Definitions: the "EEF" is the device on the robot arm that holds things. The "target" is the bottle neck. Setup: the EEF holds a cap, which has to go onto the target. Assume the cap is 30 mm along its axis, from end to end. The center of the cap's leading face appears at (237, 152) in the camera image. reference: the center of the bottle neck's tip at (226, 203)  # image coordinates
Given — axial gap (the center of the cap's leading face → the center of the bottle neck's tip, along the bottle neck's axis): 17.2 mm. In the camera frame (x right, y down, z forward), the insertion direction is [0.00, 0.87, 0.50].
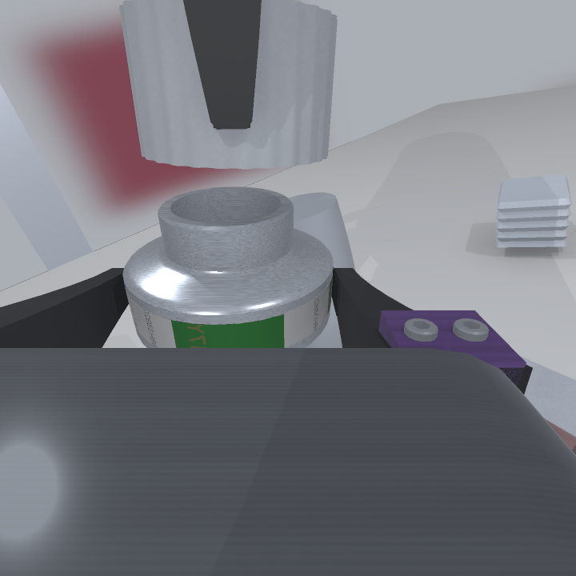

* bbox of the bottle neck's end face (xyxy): [160, 186, 290, 226]
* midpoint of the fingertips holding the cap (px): (232, 115)
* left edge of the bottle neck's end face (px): (160, 206)
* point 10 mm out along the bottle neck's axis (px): (224, 171)
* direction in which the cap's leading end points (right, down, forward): [-0.02, 0.89, 0.46]
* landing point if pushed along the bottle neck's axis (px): (241, 214)
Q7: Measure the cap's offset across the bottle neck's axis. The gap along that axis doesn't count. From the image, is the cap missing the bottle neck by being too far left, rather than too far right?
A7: No
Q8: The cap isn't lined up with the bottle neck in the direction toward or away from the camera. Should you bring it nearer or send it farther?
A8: Farther
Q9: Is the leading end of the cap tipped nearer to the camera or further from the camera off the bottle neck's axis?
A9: nearer
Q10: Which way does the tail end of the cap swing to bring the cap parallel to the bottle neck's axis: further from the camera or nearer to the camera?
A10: nearer
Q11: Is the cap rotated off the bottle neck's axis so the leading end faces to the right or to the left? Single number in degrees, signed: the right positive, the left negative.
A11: -2
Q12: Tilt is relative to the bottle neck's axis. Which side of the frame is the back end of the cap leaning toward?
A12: Right
